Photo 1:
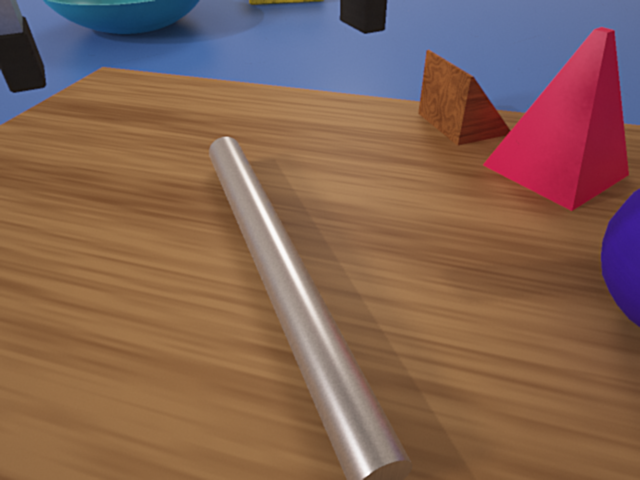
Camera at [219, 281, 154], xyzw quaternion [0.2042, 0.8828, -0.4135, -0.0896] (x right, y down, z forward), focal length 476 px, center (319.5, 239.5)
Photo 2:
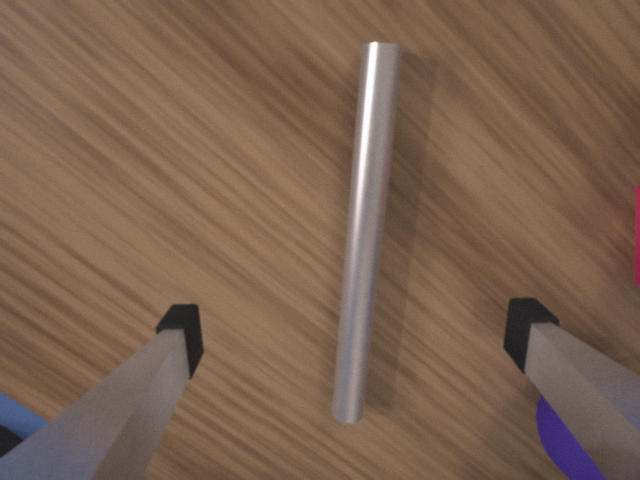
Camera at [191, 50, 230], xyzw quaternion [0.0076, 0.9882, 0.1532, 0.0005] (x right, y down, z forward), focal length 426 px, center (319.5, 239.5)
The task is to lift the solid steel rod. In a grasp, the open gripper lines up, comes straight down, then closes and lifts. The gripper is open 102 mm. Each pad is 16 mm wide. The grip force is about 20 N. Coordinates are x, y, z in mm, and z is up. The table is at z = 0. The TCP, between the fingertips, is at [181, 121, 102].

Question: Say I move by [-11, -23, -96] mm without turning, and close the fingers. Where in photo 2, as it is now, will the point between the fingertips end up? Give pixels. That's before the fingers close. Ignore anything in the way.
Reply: [359, 198]

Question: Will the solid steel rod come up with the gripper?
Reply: Yes
